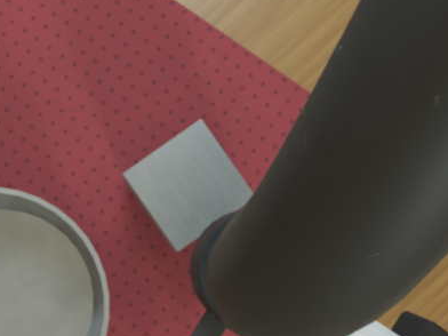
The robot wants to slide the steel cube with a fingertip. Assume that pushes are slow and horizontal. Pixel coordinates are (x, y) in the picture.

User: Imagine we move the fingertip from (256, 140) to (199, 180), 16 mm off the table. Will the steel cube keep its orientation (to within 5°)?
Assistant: Yes.
